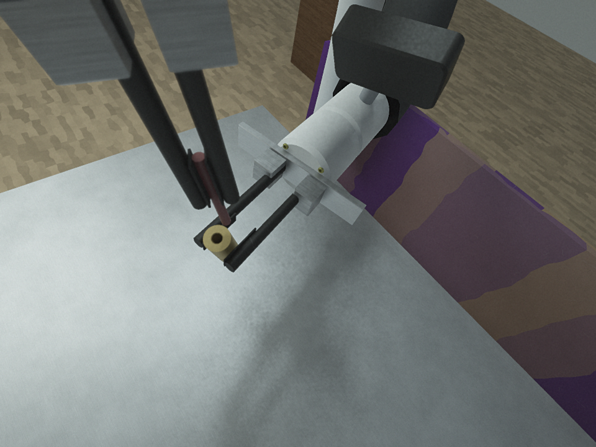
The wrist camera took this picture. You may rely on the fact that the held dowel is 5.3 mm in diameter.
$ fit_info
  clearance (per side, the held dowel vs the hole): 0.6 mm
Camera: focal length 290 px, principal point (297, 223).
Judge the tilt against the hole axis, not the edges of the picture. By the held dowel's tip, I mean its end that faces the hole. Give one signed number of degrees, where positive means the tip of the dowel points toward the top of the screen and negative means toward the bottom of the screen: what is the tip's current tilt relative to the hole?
-10

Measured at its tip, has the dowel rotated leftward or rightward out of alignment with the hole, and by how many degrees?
Rightward, 2°

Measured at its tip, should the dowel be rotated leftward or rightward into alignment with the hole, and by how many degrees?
Leftward, 2°

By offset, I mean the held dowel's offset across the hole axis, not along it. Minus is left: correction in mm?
-6.9 mm

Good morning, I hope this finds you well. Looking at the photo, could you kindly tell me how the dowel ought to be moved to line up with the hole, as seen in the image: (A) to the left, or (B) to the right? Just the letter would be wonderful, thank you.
A

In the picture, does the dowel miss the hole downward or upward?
It misses upward in the picture.
